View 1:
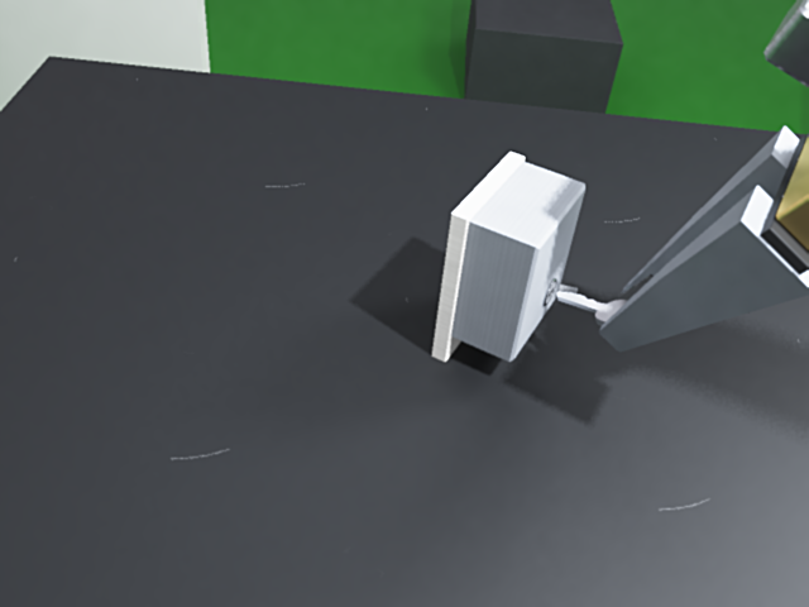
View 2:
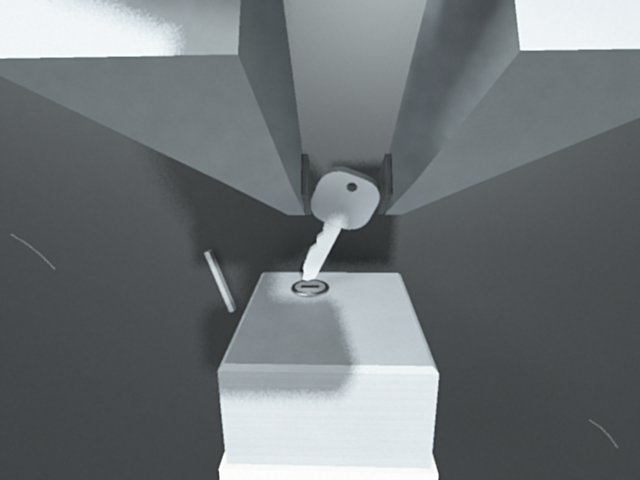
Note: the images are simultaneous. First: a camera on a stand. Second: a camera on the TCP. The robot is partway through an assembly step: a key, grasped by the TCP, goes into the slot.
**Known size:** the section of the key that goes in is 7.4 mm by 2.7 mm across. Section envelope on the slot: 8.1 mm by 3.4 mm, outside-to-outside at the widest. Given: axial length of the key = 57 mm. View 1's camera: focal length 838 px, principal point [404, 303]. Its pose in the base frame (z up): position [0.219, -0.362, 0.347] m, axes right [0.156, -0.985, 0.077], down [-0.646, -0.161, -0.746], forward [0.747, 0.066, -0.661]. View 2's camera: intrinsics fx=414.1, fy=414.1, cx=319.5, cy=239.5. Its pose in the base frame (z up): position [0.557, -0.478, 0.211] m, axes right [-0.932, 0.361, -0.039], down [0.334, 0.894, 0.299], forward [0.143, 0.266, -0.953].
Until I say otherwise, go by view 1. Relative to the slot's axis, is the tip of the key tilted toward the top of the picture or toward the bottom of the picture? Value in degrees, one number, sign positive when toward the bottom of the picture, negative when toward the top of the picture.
3

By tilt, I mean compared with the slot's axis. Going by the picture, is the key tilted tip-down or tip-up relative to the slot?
tip-down

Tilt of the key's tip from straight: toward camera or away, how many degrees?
Away, 31°

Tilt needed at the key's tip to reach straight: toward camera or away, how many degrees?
Toward, 31°

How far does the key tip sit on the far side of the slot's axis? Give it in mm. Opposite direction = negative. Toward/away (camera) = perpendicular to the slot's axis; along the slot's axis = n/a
2.0
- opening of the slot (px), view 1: [550, 292]
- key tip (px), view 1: [558, 294]
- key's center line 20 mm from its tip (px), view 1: [584, 302]
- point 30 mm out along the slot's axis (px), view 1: [600, 312]
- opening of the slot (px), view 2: [310, 286]
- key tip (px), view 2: [305, 277]
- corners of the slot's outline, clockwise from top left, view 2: [301, 284], [319, 285], [319, 288], [300, 287]
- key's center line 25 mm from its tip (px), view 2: [325, 238]
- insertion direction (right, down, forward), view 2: [0.01, 0.95, 0.30]
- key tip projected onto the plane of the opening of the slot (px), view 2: [305, 285]
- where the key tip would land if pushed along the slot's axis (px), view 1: [552, 291]
